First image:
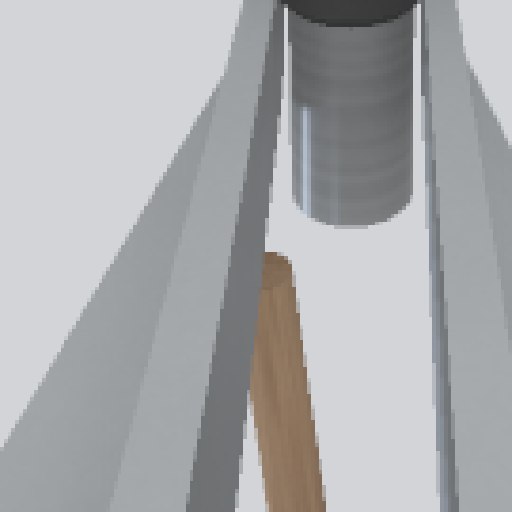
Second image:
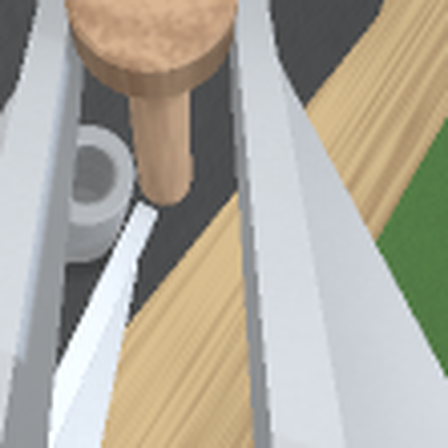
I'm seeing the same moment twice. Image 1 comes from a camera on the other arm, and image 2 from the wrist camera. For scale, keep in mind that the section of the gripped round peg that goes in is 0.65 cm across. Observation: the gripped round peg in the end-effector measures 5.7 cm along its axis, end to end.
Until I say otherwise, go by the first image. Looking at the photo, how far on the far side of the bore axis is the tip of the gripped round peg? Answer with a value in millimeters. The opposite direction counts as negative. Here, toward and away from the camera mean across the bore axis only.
1.7

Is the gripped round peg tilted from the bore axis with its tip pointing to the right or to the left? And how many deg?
6° left

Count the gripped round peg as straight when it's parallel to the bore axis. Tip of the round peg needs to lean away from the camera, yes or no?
No

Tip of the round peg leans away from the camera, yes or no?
Yes

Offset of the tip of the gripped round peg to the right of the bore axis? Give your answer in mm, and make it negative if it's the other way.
-9.8
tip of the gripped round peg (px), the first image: (262, 271)
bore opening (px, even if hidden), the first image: (352, 191)
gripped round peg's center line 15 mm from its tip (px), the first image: (280, 394)
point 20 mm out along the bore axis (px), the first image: (353, 355)
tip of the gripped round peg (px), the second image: (165, 177)
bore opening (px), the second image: (86, 172)
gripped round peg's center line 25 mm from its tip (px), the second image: (160, 108)
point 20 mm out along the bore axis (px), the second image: (94, 124)
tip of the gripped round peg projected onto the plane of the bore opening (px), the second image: (157, 200)
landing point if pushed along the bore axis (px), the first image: (259, 185)
